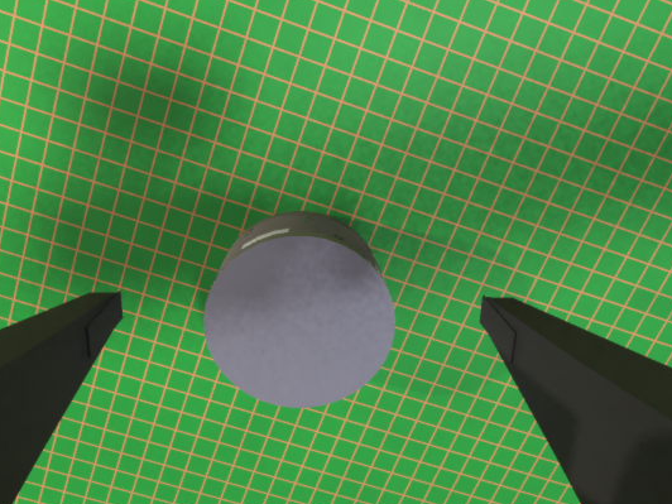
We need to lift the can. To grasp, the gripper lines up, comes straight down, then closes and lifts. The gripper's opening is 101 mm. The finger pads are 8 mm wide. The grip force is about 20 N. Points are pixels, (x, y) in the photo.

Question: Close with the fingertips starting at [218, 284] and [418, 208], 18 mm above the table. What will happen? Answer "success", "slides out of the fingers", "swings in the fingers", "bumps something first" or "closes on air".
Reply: bumps something first
